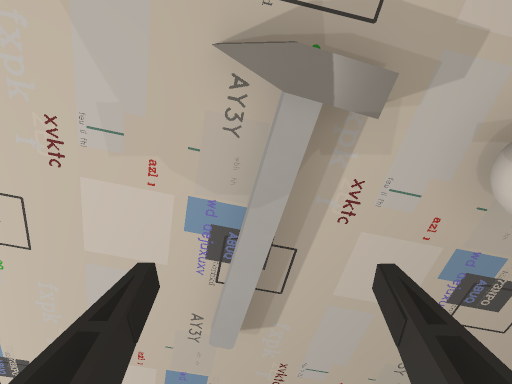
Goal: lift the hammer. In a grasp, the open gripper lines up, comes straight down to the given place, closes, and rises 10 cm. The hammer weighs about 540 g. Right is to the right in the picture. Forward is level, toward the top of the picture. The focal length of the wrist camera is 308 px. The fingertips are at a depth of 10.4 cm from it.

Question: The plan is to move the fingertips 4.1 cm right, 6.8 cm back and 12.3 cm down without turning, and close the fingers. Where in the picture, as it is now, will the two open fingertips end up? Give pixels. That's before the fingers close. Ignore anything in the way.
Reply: [269, 232] and [362, 232]

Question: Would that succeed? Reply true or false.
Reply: false
